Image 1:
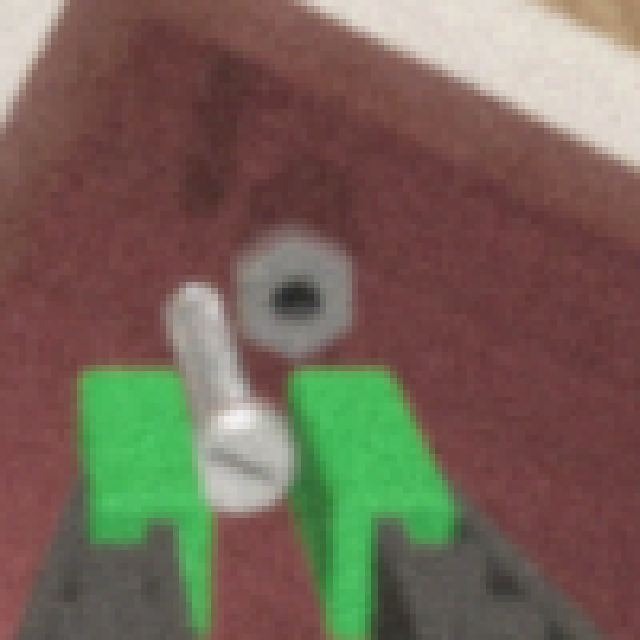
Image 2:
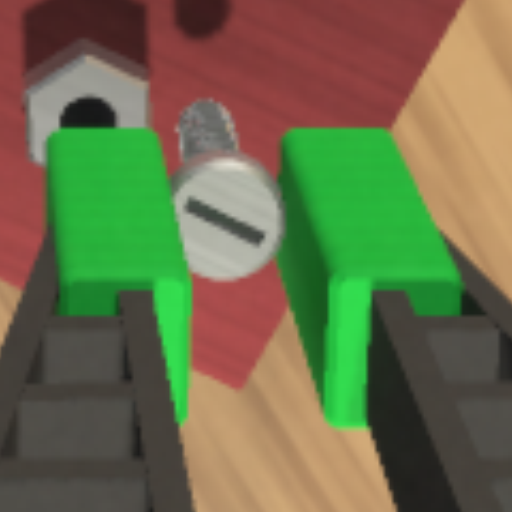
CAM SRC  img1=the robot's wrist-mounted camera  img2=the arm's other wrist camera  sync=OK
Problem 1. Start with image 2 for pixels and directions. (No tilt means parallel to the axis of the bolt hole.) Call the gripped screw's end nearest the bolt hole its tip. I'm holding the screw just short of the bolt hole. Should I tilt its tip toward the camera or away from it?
Toward the camera.

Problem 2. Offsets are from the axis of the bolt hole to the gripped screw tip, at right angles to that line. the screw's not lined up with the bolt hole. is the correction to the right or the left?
to the left

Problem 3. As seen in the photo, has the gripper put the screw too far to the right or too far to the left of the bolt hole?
It has put it too far to the right.

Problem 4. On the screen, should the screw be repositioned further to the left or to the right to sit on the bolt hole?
It should be repositioned further to the left.
